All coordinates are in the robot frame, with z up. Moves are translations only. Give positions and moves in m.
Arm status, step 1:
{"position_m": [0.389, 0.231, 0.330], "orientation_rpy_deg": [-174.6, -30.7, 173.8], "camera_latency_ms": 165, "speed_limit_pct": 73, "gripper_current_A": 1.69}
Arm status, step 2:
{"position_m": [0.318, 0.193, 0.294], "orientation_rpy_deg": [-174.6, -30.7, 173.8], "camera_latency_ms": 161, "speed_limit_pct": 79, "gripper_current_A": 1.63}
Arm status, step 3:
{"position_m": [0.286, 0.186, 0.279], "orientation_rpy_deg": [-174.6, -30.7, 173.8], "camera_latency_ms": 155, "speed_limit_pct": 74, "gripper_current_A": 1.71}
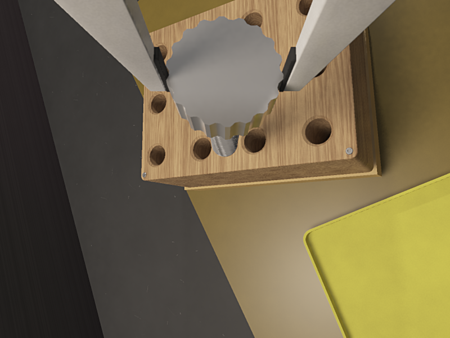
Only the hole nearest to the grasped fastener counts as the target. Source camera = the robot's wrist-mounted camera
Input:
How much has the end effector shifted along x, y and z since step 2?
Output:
[-0.032, -0.007, -0.015]

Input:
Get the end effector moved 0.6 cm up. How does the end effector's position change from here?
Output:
[0.000, 0.000, 0.006]
